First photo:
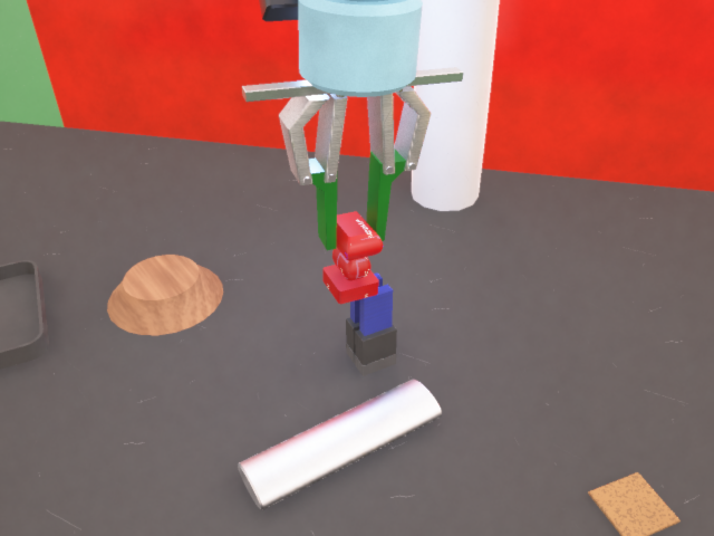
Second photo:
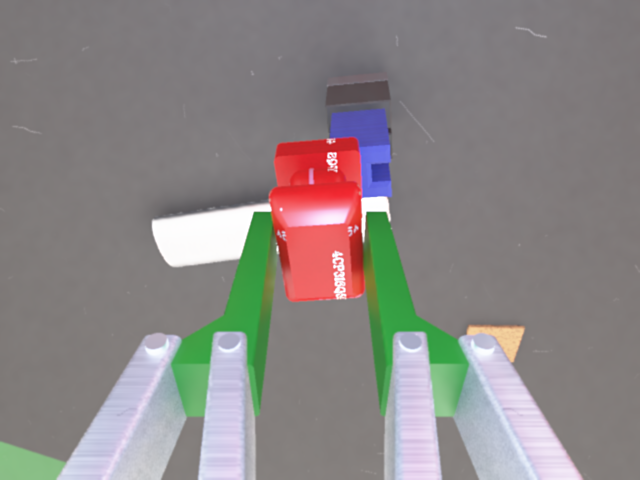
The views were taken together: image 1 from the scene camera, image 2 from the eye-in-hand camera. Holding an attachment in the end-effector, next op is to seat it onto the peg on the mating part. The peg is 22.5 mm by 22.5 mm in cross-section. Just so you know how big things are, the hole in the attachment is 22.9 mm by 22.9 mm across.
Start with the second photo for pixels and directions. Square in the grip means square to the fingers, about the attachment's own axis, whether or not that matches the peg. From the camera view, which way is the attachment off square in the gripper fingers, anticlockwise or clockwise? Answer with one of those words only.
anticlockwise
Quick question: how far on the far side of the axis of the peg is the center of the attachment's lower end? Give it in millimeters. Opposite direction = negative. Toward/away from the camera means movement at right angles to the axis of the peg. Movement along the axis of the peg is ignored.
-0.2
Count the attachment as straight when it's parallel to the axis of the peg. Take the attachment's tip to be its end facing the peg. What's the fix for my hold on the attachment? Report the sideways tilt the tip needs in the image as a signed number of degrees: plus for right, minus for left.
3°
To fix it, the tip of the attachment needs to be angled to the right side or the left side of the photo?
It needs to be angled to the right side.
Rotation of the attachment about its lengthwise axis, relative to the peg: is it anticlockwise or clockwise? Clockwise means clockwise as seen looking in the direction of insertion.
clockwise
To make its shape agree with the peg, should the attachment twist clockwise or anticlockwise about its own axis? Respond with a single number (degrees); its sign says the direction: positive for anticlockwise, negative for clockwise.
2
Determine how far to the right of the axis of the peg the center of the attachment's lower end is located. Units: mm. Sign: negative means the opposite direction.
-15.5
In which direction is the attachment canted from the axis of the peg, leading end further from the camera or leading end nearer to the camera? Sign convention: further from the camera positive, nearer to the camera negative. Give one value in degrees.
1
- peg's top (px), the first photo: [371, 284]
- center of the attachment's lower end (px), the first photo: [350, 287]
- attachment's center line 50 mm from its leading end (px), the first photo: [352, 226]
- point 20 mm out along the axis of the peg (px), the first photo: [371, 261]
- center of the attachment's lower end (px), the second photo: [320, 175]
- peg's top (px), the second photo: [361, 176]
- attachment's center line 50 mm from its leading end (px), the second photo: [320, 259]
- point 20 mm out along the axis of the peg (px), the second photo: [361, 205]
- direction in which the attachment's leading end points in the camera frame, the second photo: [0.00, -0.60, 0.80]
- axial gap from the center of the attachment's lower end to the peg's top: 1.0 mm
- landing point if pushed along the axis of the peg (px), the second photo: [320, 174]
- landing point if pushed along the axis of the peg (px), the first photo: [350, 288]
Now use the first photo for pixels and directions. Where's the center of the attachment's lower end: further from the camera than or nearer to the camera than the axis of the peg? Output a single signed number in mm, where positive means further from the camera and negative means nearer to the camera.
-5.0
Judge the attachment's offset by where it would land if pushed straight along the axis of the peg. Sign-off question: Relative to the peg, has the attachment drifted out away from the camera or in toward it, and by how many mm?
In toward the camera, 5.0 mm
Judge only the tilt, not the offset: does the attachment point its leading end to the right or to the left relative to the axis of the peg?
left
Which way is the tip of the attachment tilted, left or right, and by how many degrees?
Left, 3 degrees
